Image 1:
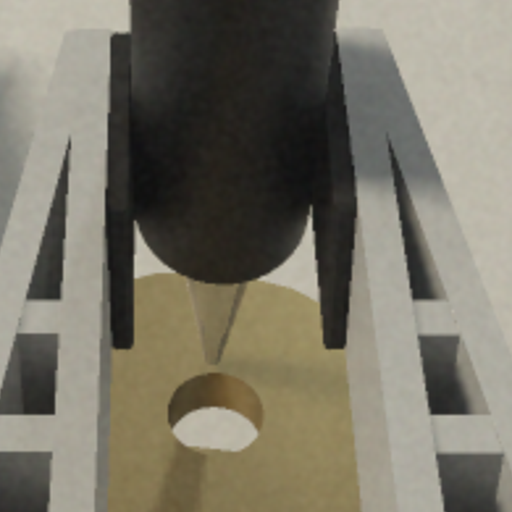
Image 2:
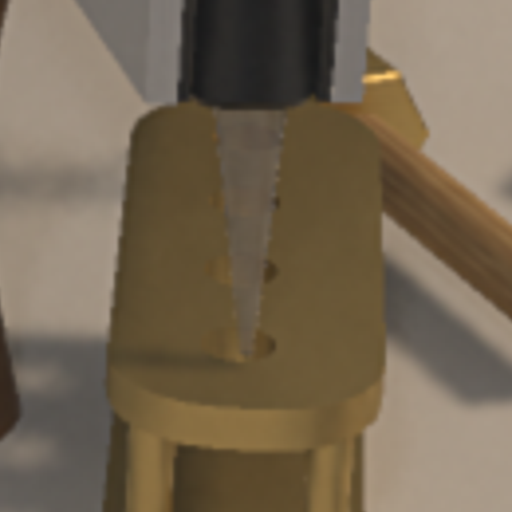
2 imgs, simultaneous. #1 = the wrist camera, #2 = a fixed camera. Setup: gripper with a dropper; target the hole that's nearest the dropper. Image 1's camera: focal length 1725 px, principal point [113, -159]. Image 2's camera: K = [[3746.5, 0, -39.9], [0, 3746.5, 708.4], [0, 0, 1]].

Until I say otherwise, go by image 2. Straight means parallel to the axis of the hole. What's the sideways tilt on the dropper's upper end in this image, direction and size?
Left, 3°

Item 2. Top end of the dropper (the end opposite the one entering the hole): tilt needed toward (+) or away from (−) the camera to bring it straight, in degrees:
14°

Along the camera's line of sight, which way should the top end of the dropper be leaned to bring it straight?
Toward the camera

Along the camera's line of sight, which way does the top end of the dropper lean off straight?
Away from the camera

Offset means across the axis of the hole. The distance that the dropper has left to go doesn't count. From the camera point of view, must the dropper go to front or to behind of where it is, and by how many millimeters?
To behind, 5 mm

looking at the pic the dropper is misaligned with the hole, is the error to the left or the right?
to the right

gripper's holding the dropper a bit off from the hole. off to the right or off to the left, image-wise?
to the right

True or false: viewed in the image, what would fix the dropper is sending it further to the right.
False
